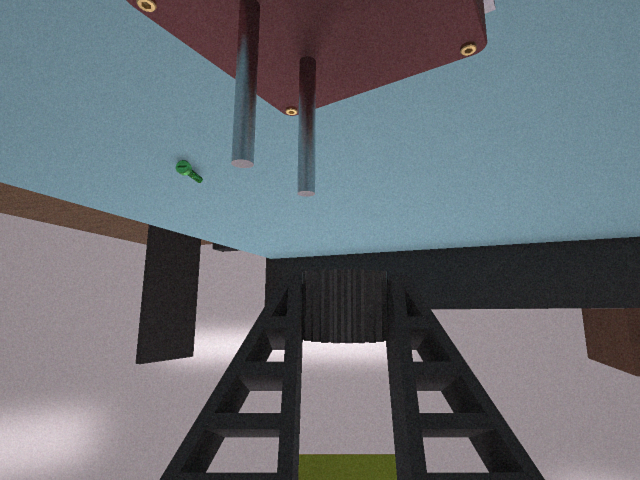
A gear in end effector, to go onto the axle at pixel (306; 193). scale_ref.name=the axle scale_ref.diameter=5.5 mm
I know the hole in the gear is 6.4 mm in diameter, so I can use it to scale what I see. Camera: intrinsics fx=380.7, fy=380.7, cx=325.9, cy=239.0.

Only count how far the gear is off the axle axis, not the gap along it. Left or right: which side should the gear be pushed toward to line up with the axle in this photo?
left

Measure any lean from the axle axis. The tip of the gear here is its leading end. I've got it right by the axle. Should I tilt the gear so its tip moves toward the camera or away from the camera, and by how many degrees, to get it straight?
Tip away from the camera, 2.0°

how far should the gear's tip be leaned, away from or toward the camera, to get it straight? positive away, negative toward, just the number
+2.0°

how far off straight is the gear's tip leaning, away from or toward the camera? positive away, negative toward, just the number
-2.0°
